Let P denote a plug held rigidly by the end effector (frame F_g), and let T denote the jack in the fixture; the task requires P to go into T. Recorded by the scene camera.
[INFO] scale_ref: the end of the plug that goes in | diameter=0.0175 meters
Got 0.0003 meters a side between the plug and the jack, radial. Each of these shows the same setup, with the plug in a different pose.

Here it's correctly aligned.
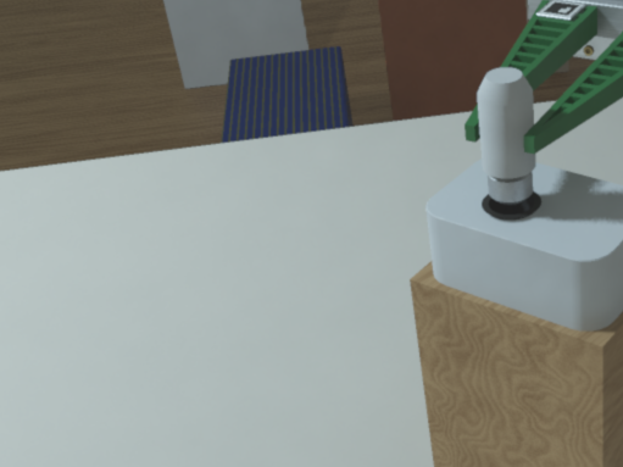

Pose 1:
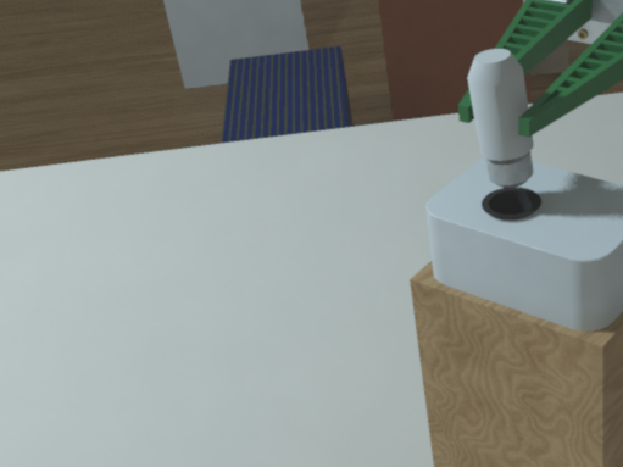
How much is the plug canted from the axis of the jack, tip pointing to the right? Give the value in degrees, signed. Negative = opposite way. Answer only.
5
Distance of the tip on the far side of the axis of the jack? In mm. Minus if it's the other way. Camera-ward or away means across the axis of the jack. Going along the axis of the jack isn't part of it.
2
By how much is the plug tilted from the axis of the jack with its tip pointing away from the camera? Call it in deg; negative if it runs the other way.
-3
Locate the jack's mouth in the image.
[511, 202]
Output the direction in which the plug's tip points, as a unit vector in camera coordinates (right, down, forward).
[0.16, 0.83, 0.54]

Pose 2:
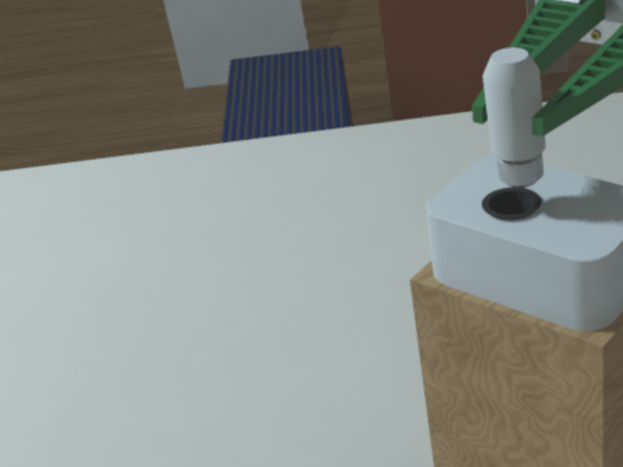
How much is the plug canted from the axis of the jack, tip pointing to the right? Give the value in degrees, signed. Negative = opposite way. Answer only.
2
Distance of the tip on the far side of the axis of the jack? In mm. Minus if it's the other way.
-2
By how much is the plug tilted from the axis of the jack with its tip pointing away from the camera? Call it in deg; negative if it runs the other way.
0
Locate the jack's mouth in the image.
[511, 202]
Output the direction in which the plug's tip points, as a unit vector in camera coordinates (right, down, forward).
[0.11, 0.81, 0.57]

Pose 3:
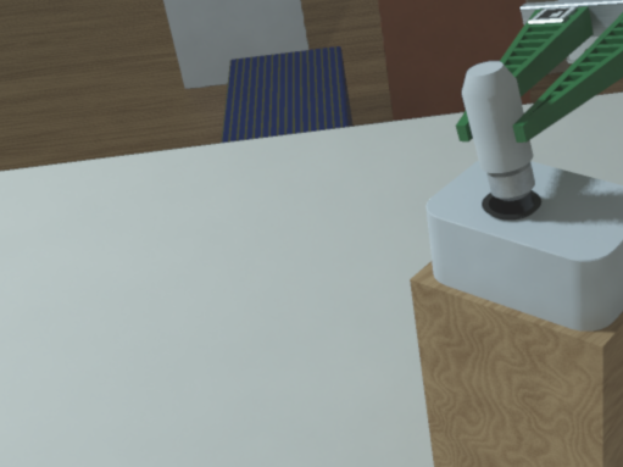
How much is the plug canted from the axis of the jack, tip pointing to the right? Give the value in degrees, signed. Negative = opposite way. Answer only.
9
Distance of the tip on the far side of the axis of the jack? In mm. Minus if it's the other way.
-3
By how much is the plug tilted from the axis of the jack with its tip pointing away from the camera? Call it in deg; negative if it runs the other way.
-5
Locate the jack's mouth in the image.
[511, 202]
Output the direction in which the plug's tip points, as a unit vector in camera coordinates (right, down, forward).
[0.23, 0.84, 0.49]
